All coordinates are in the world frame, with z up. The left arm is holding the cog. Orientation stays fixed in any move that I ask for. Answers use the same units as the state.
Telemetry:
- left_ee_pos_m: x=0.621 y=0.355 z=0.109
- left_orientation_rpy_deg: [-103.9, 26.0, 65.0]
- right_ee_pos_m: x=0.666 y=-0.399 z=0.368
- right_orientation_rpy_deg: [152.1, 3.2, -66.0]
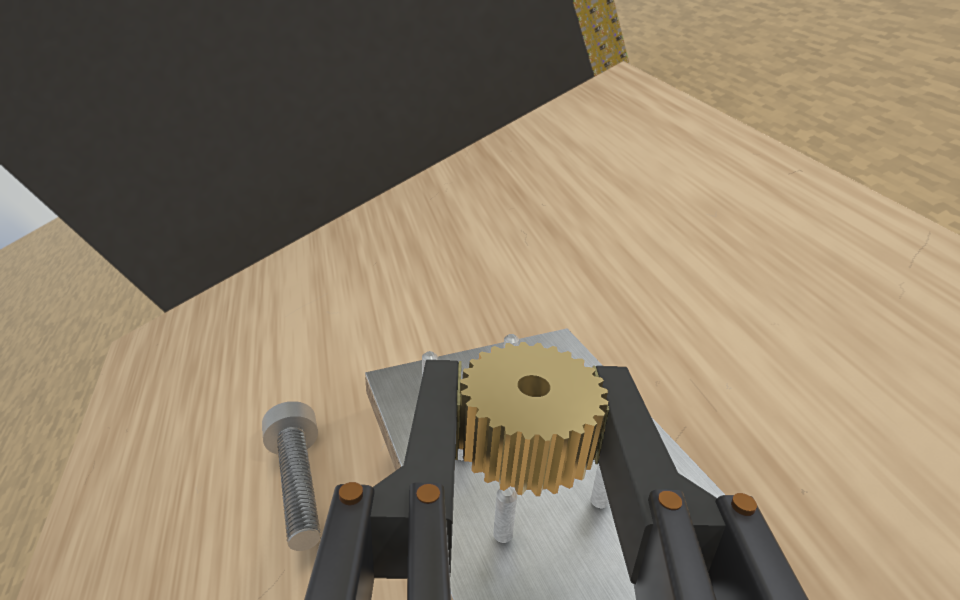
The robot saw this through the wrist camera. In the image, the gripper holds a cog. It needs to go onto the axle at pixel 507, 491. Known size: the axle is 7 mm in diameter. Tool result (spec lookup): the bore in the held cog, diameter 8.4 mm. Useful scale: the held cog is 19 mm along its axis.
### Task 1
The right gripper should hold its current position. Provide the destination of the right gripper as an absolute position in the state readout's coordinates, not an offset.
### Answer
x=0.666 y=-0.399 z=0.368
